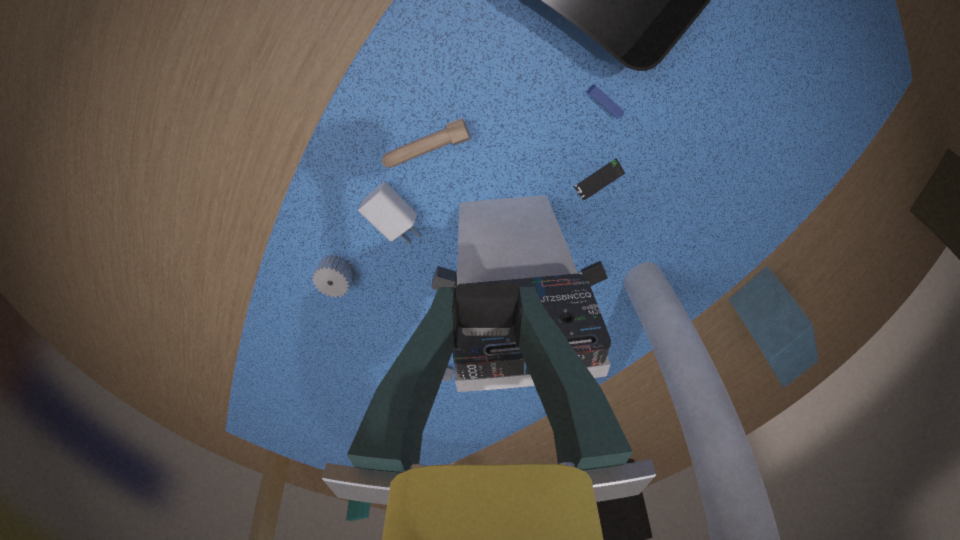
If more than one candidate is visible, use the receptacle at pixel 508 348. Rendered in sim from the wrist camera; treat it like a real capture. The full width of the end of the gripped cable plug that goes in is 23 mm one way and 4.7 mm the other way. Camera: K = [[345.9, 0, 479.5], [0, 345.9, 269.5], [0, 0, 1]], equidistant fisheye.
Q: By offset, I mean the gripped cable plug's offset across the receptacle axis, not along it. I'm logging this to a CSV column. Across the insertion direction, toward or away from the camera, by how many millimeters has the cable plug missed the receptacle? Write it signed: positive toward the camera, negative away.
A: -6.4
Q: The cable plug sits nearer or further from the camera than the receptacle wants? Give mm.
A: Further, 6.4 mm.
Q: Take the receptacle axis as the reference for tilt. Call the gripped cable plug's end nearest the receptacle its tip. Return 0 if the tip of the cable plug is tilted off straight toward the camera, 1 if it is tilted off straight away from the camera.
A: 1
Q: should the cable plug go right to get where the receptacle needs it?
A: yes
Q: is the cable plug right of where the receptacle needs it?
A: no
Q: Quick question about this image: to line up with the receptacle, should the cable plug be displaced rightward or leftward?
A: It should be displaced rightward.
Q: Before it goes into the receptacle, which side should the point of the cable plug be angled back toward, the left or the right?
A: It should be angled back toward the right.
